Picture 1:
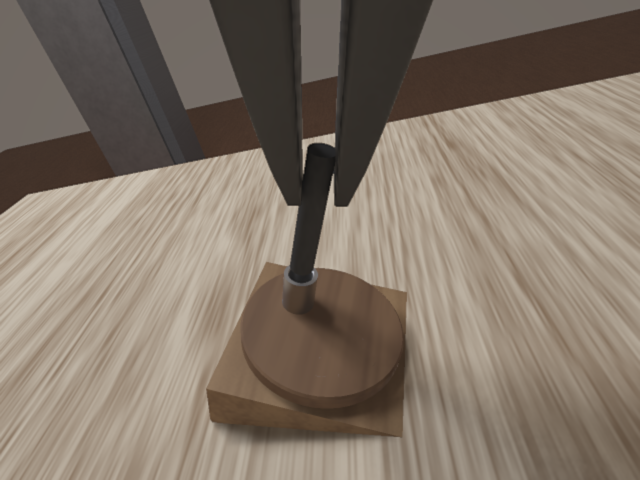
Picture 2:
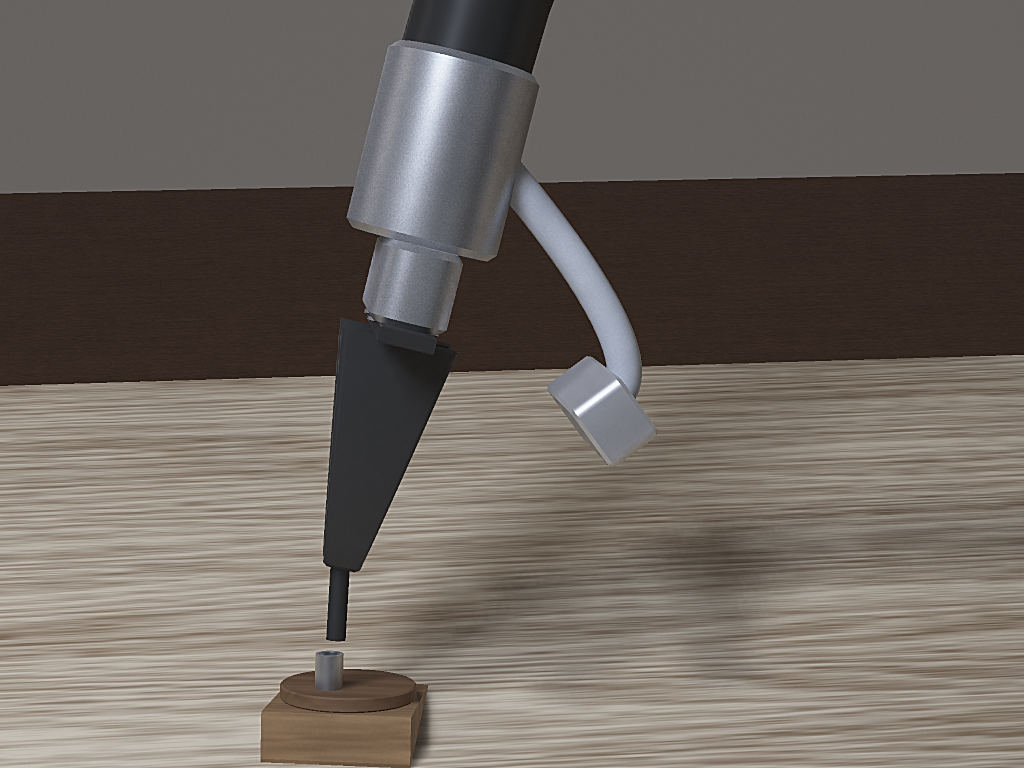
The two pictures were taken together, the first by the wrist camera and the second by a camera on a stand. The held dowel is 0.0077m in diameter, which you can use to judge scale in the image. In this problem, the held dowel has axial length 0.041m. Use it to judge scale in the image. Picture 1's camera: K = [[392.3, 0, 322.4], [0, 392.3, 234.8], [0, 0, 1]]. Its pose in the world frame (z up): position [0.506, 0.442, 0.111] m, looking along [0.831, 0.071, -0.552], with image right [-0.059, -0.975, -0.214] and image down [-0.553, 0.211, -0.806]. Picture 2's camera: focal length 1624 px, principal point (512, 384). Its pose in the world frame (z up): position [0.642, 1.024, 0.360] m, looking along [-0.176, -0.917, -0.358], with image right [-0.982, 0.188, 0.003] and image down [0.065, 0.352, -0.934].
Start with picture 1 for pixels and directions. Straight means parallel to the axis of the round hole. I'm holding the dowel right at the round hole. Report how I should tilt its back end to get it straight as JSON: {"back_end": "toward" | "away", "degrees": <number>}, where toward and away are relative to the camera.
{"back_end": "away", "degrees": 2}
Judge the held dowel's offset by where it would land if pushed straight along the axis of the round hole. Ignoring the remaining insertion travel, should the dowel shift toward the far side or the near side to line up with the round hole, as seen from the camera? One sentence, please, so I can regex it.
It should shift toward the far side.
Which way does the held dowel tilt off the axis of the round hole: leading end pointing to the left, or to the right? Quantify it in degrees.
Left, 3°
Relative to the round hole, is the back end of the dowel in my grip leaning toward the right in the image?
Yes
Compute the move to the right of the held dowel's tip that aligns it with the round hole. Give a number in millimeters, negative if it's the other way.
0
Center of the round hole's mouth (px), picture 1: (301, 273)
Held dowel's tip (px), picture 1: (301, 266)
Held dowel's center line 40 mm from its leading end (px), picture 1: (321, 154)
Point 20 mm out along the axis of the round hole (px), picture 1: (306, 225)
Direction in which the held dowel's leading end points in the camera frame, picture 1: [-0.16, 0.75, 0.64]
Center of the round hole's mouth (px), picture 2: (329, 653)
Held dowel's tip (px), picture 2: (335, 639)
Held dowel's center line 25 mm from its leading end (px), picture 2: (339, 576)
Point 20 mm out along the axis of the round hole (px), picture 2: (330, 603)
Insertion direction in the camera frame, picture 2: [-0.02, 1.00, 0.03]
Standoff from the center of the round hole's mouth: 5 mm
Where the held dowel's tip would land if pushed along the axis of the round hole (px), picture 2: (335, 653)
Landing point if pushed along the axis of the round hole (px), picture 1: (300, 278)
